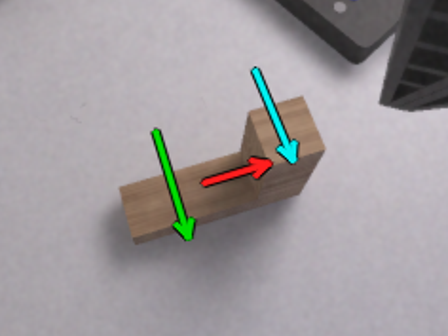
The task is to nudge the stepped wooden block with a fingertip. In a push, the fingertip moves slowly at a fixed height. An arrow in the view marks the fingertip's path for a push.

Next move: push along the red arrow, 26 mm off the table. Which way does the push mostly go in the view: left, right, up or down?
right

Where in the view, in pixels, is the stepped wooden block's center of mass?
(240, 173)

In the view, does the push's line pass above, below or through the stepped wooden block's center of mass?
Through it

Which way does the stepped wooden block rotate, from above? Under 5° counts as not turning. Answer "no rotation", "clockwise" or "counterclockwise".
no rotation
